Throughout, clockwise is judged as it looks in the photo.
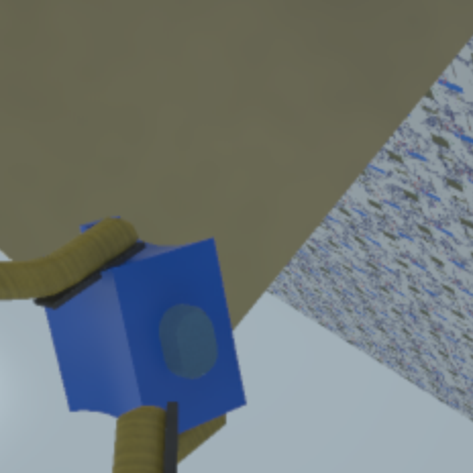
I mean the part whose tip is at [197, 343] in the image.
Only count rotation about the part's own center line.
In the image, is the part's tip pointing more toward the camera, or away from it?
Toward
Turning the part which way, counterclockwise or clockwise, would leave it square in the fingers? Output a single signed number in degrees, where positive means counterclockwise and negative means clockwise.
+16.0
